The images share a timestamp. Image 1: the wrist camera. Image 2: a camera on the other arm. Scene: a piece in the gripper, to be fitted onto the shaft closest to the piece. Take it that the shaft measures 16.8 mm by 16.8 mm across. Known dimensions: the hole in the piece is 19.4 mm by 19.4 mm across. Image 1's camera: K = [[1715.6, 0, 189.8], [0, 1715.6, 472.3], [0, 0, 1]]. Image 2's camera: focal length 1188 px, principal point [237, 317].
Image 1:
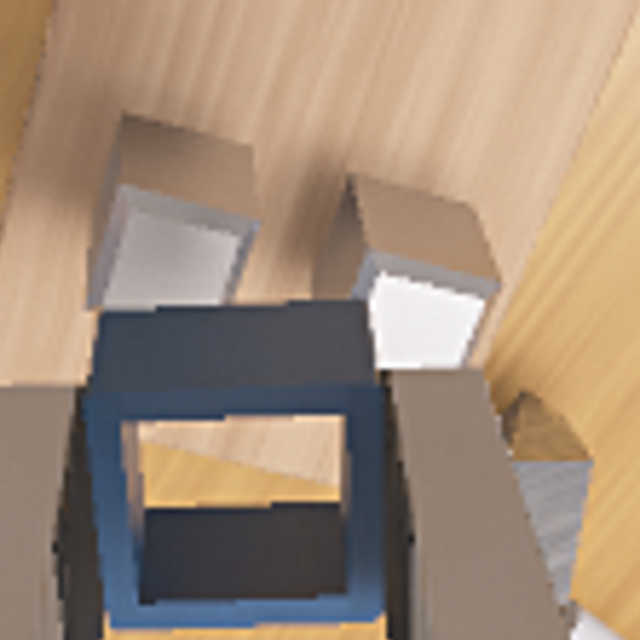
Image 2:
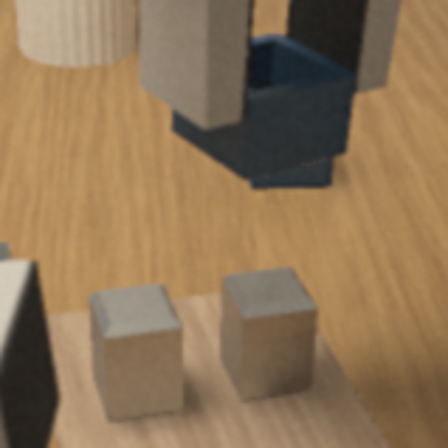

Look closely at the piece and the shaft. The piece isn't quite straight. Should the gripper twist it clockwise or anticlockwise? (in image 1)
clockwise
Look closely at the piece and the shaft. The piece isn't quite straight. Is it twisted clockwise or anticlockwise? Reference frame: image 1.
anticlockwise
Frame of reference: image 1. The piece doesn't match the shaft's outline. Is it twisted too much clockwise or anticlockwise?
anticlockwise
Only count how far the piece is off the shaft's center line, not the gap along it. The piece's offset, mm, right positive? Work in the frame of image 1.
6 mm
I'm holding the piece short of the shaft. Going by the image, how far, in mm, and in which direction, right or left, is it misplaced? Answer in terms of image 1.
6 mm, right
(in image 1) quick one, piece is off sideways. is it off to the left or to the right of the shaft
to the right
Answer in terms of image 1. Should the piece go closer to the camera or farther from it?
Farther
